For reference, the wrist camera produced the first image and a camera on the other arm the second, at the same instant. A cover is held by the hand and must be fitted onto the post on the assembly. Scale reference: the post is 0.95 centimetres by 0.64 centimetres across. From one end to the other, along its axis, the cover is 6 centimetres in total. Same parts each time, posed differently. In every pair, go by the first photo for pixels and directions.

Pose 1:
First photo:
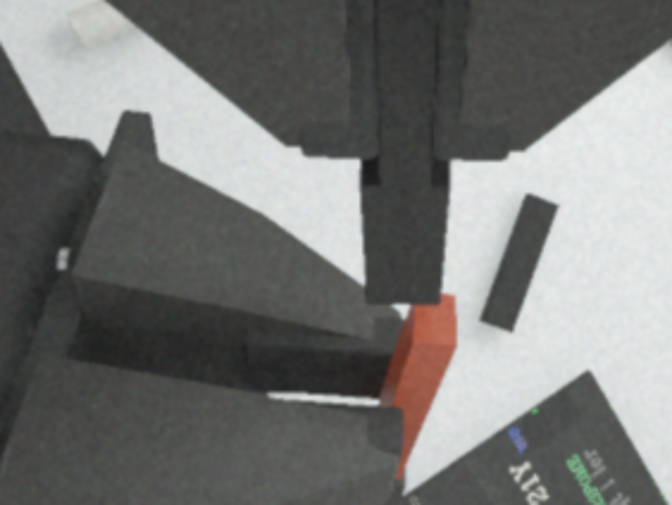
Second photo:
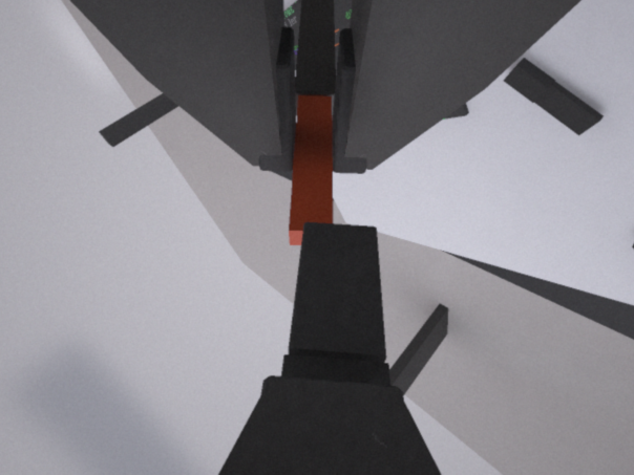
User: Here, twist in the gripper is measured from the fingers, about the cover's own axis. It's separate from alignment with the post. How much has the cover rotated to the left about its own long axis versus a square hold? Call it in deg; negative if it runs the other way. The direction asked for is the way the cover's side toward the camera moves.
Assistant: 0
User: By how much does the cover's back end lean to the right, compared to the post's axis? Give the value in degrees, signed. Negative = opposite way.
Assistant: -9
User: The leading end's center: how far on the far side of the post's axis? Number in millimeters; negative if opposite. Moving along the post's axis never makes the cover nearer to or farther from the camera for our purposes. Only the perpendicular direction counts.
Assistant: 4.1
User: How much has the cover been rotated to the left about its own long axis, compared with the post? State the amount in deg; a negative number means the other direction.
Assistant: -1
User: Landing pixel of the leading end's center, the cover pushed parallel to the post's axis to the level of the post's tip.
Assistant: (399, 282)

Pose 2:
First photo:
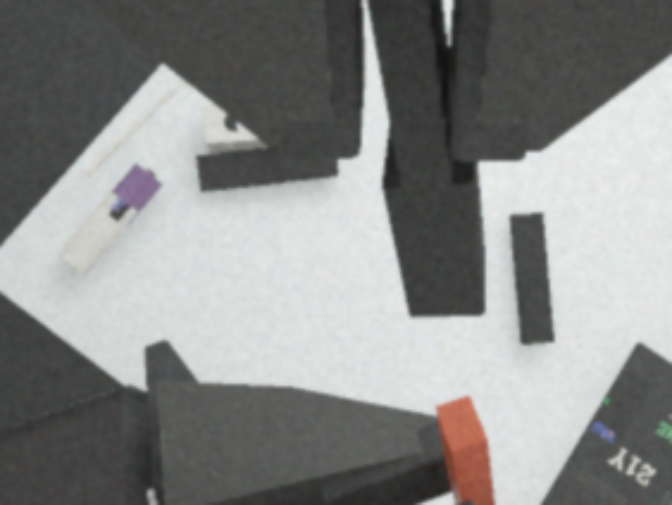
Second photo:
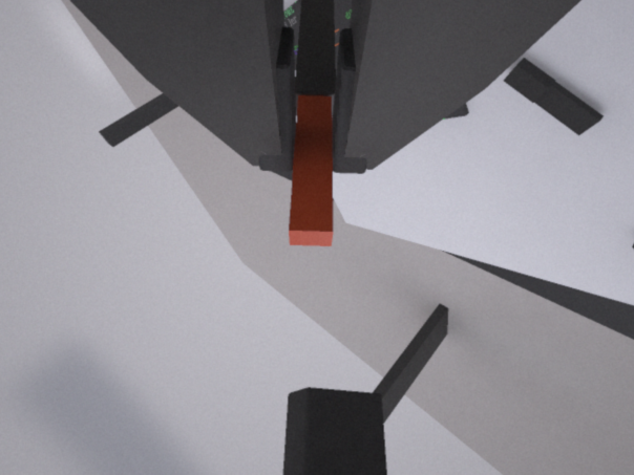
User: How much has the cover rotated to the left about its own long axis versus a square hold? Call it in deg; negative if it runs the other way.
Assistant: 3
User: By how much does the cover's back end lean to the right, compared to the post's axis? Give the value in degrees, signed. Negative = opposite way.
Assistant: 0
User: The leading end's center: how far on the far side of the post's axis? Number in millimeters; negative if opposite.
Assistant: 5.2
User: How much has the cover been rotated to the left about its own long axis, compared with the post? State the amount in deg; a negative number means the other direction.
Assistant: 20
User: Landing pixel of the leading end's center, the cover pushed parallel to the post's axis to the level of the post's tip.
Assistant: (464, 395)

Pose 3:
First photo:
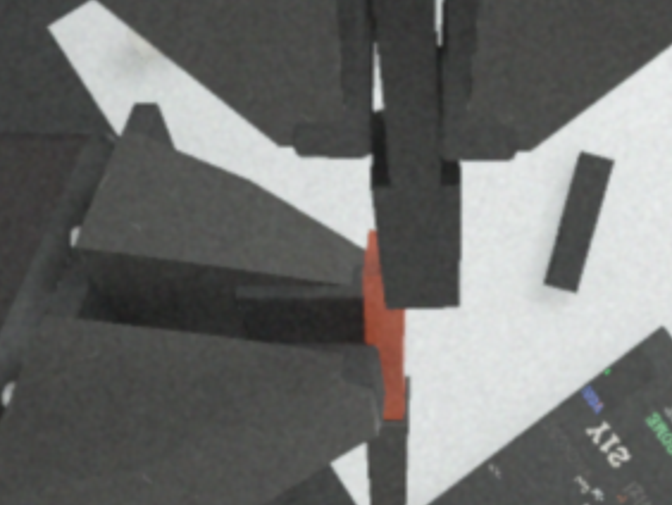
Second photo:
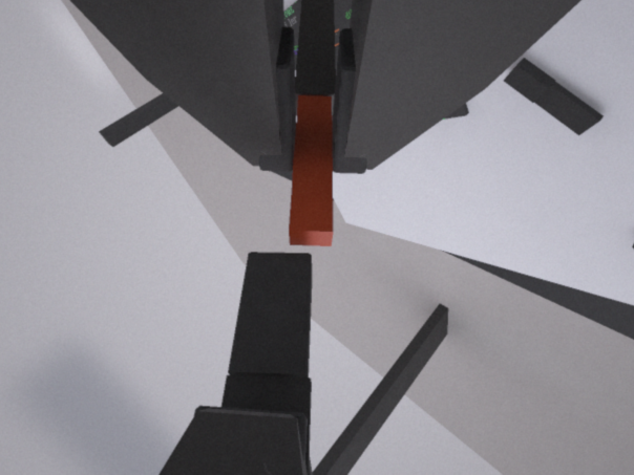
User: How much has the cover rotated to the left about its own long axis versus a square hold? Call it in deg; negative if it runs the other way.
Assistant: 0
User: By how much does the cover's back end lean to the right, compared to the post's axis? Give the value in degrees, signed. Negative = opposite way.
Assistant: -4
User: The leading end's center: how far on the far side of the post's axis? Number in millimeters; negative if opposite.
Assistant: -6.6
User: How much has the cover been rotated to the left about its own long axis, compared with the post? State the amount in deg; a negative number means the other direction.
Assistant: -2
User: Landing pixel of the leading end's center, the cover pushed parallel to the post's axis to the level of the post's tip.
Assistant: (422, 287)

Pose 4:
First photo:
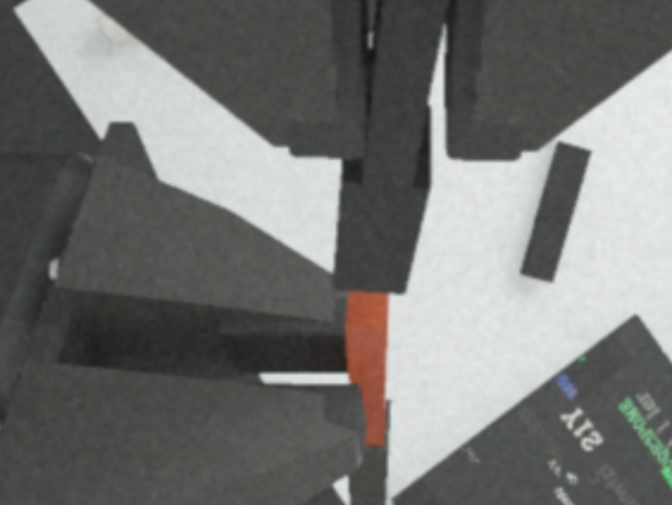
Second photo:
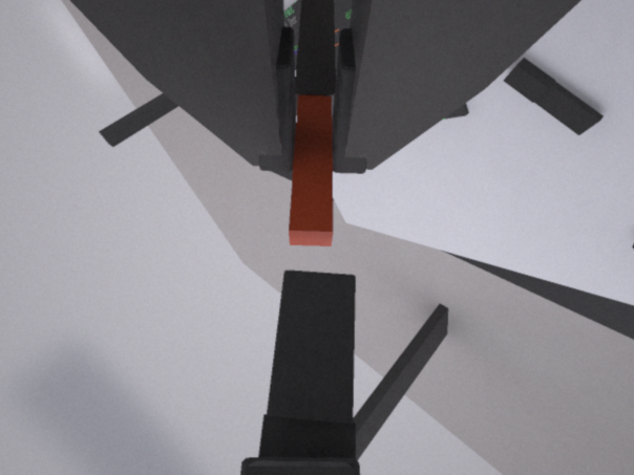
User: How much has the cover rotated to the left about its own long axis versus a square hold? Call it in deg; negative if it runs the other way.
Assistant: 0
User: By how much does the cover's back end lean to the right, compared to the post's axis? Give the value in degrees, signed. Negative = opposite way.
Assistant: 5
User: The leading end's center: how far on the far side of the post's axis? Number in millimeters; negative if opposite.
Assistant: 2.0
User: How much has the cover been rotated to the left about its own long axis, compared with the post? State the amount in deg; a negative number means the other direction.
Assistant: -1
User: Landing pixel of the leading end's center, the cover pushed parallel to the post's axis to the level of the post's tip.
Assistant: (370, 290)

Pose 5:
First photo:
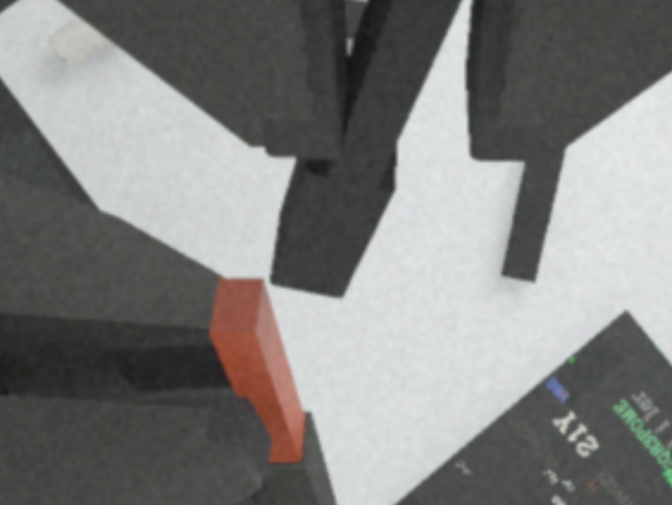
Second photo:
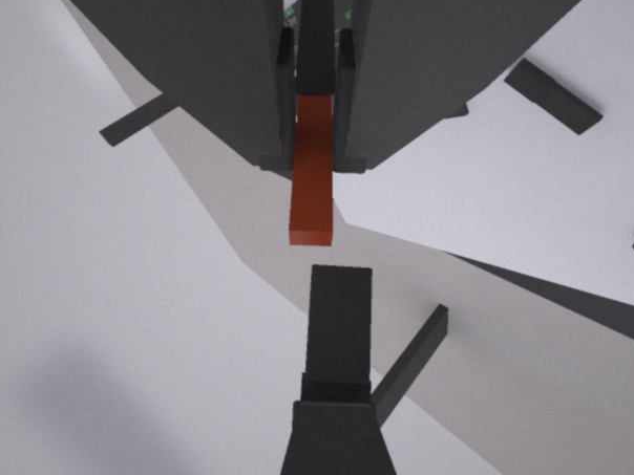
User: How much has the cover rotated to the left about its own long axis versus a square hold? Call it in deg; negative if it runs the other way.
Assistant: 1
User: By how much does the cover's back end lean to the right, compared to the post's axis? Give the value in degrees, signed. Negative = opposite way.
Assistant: 18
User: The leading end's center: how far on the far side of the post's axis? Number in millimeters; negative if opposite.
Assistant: 3.8
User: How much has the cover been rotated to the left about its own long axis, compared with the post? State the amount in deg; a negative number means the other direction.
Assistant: 1
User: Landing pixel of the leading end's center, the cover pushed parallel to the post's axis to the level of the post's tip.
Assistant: (312, 262)
